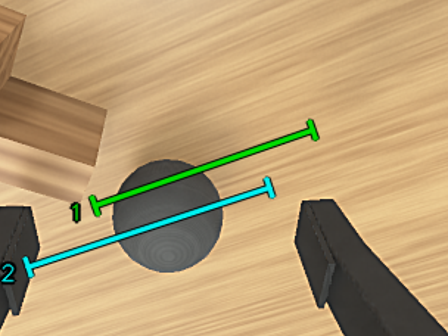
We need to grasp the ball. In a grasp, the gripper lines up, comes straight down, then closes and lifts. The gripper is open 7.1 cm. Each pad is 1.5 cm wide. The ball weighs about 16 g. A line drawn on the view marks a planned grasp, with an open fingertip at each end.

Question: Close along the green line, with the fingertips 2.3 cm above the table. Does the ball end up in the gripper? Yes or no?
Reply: No
